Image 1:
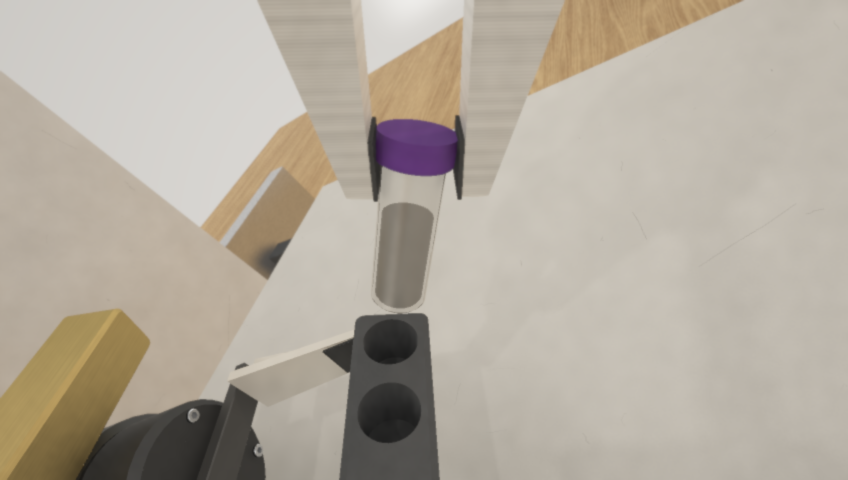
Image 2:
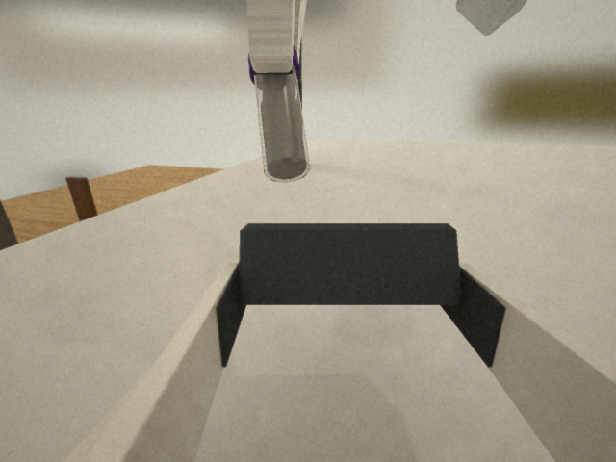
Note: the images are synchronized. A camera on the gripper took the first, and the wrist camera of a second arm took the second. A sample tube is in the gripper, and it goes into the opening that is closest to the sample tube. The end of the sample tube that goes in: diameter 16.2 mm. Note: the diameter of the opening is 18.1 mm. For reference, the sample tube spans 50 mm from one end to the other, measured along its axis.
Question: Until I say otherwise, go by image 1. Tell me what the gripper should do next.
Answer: Tilt the sample tube's rear end 9° left and 7° towards the camera, pivoting on its leading end. Move the sample tube 0.3 cm left. Then push it straight in.
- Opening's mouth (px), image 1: (390, 340)
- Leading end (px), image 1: (397, 296)
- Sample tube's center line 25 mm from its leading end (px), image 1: (406, 223)
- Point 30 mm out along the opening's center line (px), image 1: (384, 274)
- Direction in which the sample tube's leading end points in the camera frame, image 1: [-0.13, 0.85, 0.52]
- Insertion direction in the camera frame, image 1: [0.01, 0.77, 0.63]
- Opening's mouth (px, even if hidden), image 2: (287, 229)
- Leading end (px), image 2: (287, 172)
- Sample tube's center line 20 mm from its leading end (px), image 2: (281, 123)
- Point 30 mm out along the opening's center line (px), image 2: (287, 142)
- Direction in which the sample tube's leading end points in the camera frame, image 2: [0.13, 0.95, -0.30]
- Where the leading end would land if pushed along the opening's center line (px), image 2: (287, 231)
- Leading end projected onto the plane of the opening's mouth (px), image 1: (401, 339)
